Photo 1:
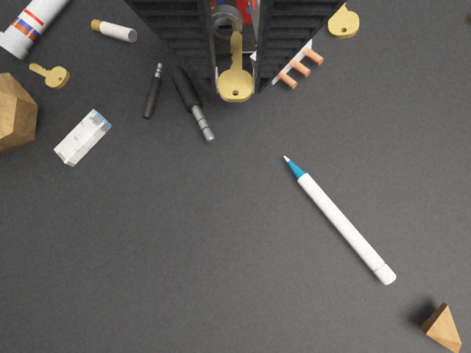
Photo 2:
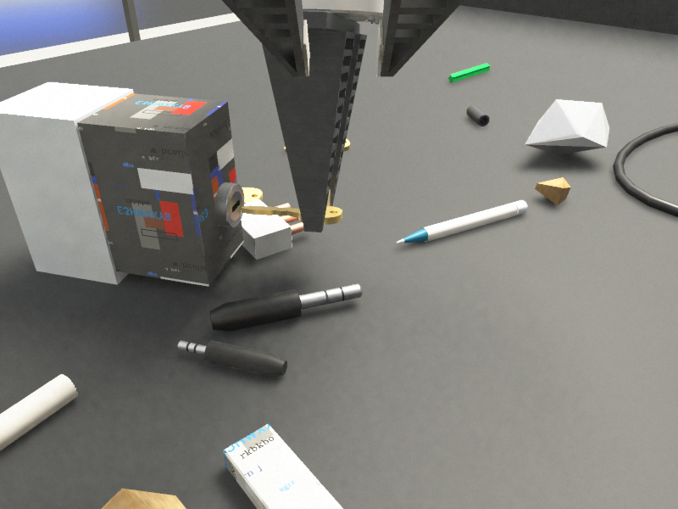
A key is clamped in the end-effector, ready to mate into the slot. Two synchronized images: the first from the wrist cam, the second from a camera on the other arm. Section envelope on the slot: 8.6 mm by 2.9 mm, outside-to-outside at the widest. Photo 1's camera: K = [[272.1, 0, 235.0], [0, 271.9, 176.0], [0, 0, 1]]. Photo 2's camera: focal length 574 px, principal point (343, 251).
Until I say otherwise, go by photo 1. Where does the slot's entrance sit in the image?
(225, 27)
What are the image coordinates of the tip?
(235, 32)
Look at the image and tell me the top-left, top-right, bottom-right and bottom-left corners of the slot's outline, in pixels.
(218, 25), (231, 24), (232, 28), (219, 29)
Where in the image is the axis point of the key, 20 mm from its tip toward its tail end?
(235, 59)
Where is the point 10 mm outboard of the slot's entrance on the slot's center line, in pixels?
(223, 40)
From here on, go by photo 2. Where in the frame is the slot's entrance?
(235, 205)
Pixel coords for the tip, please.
(242, 209)
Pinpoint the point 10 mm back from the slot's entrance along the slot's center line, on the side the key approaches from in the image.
(255, 208)
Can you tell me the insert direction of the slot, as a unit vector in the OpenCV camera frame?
[-0.97, -0.14, 0.22]
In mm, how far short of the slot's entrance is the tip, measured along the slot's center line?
0.3 mm
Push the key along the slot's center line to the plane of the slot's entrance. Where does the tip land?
(241, 209)
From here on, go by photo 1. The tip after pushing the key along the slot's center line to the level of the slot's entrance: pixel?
(235, 32)
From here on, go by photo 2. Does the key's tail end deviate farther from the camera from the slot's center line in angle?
Yes
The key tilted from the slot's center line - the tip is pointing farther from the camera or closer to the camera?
Closer
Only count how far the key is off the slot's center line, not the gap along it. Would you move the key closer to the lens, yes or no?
Yes
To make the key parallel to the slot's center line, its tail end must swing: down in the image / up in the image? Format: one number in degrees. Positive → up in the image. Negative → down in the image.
-4
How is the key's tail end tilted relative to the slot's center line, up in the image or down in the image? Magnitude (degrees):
4° up
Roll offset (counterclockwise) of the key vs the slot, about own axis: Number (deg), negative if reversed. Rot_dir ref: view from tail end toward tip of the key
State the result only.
-13
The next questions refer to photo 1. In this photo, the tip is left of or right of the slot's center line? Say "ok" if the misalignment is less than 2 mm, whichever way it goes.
Right
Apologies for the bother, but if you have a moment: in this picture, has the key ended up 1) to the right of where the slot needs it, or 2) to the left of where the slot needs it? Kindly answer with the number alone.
1
